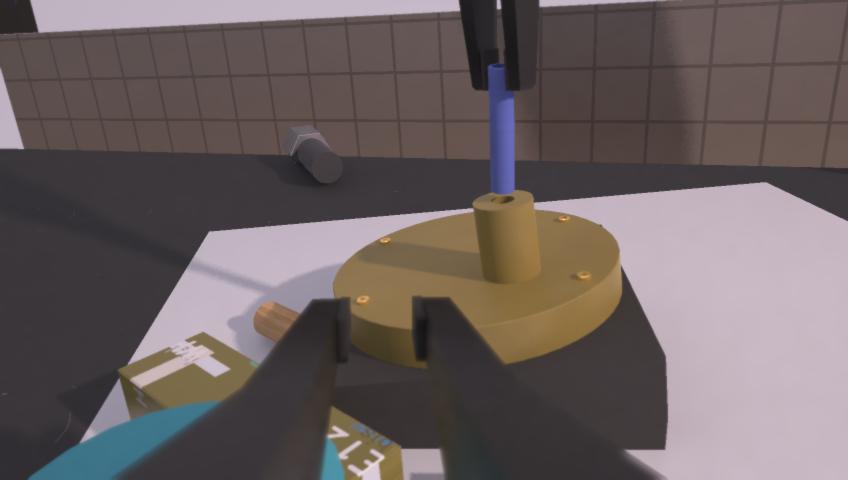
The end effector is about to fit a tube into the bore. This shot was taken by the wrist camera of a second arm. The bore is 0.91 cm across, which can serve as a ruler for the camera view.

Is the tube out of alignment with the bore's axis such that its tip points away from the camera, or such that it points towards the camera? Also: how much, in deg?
away, 5°

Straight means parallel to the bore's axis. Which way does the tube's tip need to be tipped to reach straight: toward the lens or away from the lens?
Toward the lens, by 5°.

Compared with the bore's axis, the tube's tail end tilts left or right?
right

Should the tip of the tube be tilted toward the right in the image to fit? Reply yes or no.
yes

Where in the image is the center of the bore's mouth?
(502, 199)

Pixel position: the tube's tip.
(502, 190)

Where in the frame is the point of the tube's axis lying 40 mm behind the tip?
(501, 84)

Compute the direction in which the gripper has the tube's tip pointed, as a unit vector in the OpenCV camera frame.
[0.07, 0.89, 0.44]

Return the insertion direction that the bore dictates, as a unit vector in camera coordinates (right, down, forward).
[0.16, 0.92, 0.35]

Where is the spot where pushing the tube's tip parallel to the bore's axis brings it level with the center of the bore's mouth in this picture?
(504, 199)

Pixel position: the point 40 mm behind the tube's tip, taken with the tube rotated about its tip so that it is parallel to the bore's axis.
(489, 83)
